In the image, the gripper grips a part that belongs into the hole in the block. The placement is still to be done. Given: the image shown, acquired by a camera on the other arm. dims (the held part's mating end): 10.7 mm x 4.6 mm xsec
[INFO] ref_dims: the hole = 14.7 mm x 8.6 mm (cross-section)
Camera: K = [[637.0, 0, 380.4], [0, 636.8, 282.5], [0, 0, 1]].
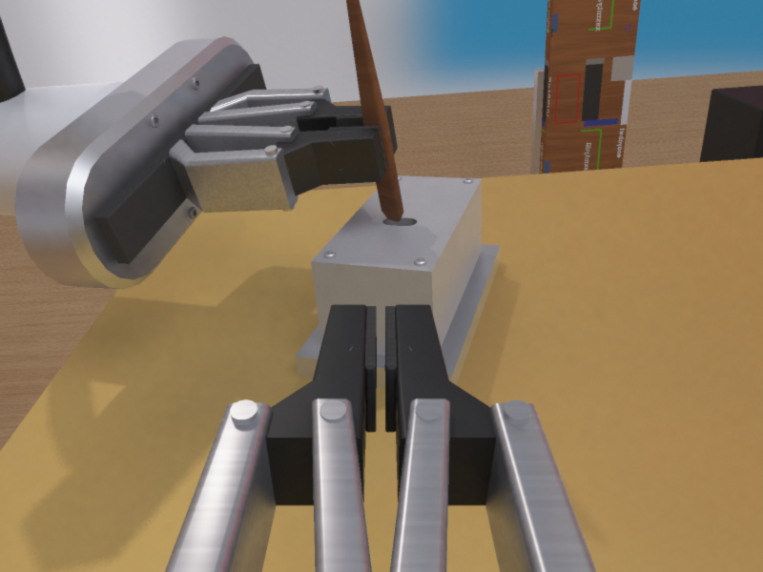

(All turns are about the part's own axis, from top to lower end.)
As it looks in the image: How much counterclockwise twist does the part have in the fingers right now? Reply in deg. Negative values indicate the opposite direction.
-24
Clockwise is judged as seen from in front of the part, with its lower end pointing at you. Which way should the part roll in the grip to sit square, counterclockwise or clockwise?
clockwise
